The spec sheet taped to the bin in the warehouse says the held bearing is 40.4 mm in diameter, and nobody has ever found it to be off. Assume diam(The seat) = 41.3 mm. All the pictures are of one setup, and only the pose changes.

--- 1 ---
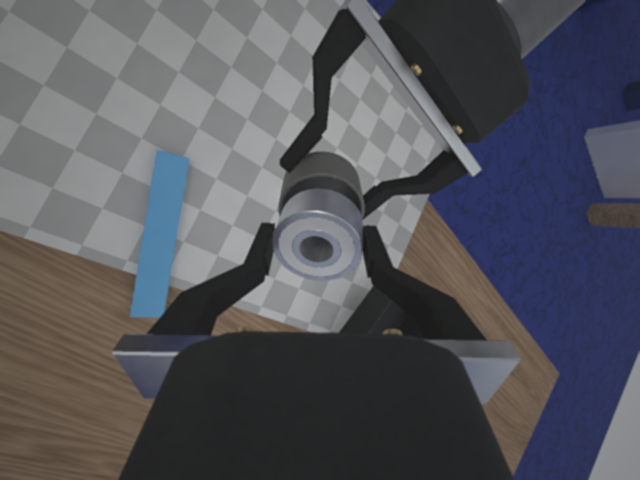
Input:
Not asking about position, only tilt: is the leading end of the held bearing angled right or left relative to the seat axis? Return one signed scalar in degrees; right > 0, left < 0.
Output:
+7.0
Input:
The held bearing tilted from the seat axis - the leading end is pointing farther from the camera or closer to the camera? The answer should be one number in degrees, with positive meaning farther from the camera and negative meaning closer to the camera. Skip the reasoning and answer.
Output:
+3.2
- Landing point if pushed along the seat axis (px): (321,211)
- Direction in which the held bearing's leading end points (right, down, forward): [0.13, -0.63, 0.77]

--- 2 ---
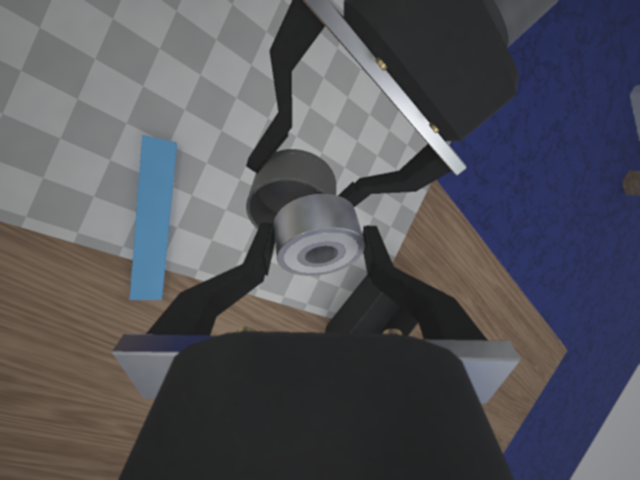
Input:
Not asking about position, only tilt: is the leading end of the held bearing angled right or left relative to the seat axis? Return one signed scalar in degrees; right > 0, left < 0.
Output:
-12.7
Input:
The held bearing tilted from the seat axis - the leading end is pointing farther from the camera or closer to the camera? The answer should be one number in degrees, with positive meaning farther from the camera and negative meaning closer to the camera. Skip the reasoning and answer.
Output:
-5.6
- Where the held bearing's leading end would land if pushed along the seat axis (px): (316,215)
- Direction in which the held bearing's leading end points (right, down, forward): [-0.16, -0.82, 0.55]

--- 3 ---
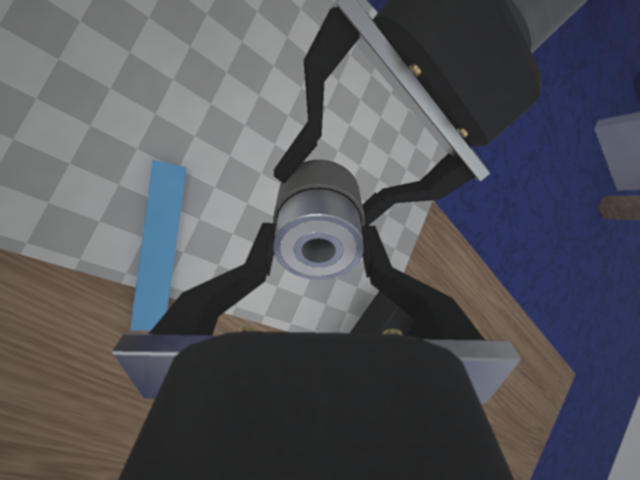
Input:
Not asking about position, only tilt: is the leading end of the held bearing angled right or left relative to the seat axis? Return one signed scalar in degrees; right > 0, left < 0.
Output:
0.0
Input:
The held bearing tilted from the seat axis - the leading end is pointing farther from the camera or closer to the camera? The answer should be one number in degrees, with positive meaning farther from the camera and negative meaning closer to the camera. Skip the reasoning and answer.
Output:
0.0
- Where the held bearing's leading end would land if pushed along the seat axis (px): (318,224)
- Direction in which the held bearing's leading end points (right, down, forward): [0.00, -0.67, 0.74]

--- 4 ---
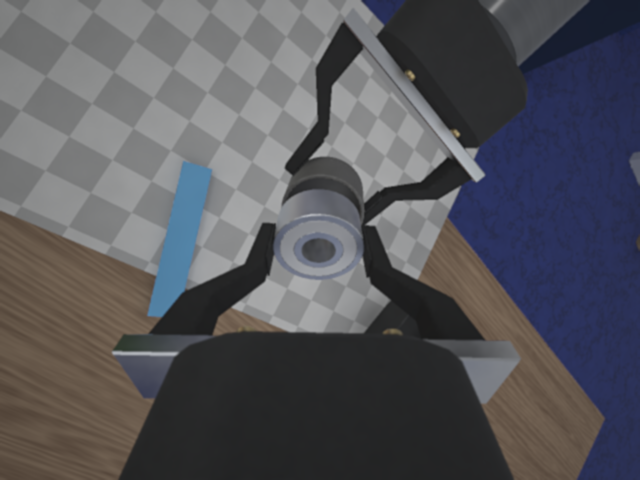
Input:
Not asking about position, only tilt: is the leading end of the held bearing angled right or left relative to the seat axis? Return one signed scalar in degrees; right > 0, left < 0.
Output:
-5.8
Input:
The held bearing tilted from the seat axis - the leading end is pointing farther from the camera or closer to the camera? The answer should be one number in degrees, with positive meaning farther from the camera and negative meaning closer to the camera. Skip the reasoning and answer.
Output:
-3.5
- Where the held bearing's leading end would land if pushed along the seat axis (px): (321,208)
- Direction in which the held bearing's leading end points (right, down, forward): [0.00, -0.67, 0.74]

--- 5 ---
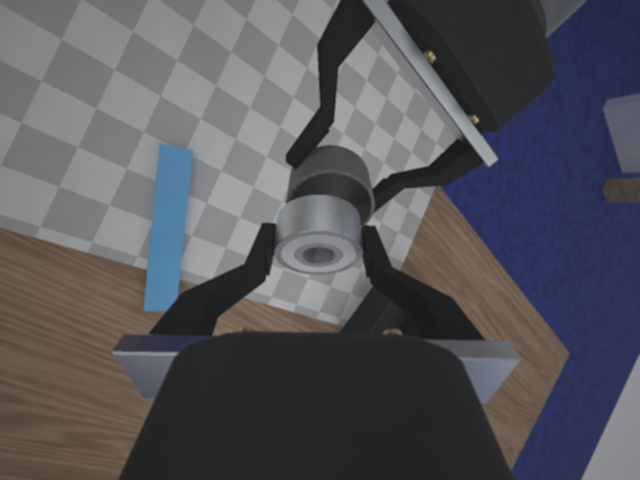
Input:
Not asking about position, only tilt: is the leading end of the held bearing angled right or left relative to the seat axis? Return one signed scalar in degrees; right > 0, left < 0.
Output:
-0.6
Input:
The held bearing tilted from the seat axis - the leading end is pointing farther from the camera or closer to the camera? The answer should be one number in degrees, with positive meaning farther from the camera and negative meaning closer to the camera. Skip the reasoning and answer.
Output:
-11.6
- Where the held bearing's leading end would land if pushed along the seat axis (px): (318,210)
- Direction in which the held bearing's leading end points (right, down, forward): [-0.01, -0.84, 0.54]
